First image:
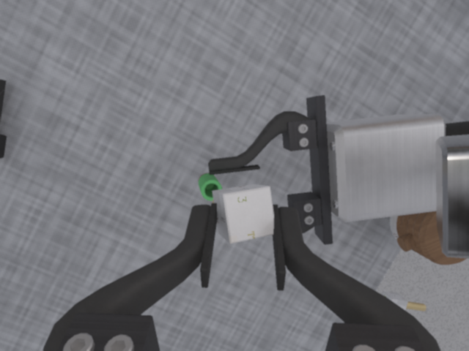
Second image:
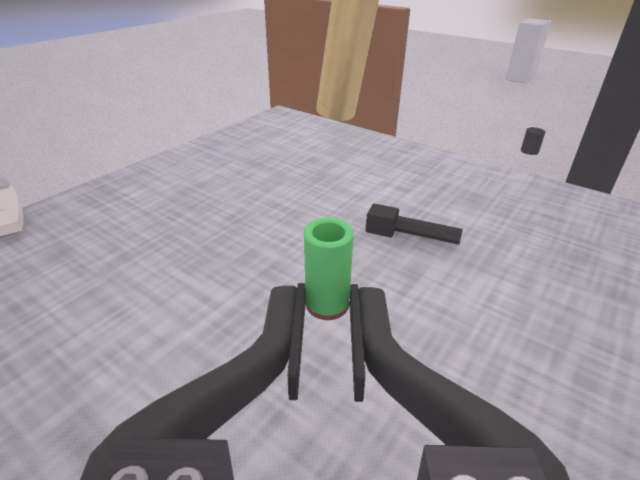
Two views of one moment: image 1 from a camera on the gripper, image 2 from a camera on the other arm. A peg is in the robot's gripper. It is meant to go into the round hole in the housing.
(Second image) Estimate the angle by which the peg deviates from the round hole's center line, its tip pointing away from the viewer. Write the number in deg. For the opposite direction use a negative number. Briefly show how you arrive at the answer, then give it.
If it were straight, the peg would be seen about 69° from end-on
It's seen about 63° from end-on
Its tail end leans 69 - 63 = 6° toward the viewer, so its tip points away from the viewer
Answer: +6
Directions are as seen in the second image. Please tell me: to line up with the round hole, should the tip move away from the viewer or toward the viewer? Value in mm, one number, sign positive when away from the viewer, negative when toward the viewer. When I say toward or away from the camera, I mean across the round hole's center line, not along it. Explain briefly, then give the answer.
The second image: tip at (335, 110), round hole at (328, 230)
The first image: tip at (220, 201), round hole at (211, 190)
Let g be the gap along the axis, d the offset away from the second image's camera, and s the offset to the right in the second image
s ≈ 1.0 mm
In the second image it looks 23.5 mm out along the axis: 0.8 g + 0.6 d = 23.5
In the first image it looks 1.3 mm across the axis (right is positive): -0.94 d + 0.33 s = 1.3
Solving: g = 30.1 mm, d = -1.0 mm
Answer: +1.0
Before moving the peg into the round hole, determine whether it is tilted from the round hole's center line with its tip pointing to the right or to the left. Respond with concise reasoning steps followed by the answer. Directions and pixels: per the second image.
Tip at (335, 110)
10 mm back along its center line: (344, 60)
If it were straight, that would be at (336, 57)
The difference has a component of 7.7 px to the right
At about 5.53 px/mm, that's 7.7 / 5.53 = 1.4 mm
Its tail end leans asin(1.4 / 10) = 8° that way, so its tip points to the left
Answer: Left
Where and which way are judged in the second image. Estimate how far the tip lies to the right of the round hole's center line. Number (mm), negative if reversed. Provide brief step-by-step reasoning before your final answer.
Tip at (335, 110), round hole at (328, 230)
Gap along the axis ≈ 30.1 mm
Pushed straight in, it lands at (332, 233)
Its miss has a component of 4.2 px to the right
Scale that way ≈ 4.17 px/mm
Offset = 4.2 / 4.17 = 1.0 mm
Answer: +1.0
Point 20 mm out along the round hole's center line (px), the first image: (216, 199)
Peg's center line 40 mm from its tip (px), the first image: (245, 212)
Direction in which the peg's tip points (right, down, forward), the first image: [-0.26, -0.01, 0.97]
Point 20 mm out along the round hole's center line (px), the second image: (329, 155)
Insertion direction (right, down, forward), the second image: [0.00, 0.79, 0.62]
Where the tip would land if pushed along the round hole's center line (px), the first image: (213, 188)
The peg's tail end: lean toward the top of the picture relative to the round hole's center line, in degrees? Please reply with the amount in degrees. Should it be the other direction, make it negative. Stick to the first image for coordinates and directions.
+9
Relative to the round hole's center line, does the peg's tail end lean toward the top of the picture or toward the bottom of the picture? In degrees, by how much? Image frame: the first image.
Up, 9 degrees
